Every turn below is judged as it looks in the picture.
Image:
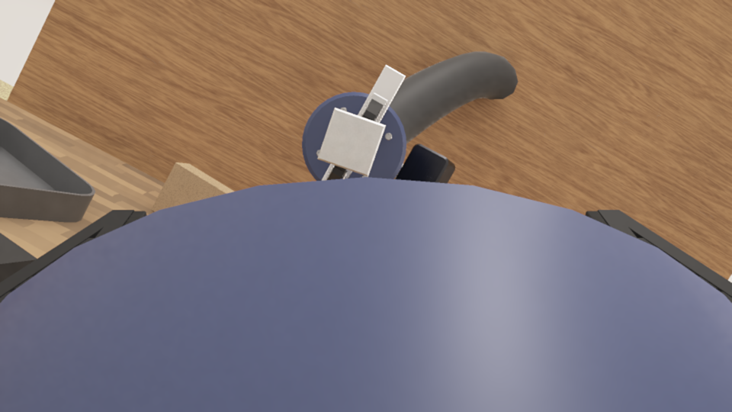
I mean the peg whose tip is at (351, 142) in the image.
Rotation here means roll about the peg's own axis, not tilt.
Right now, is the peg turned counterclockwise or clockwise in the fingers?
counterclockwise

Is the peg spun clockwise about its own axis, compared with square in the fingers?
no
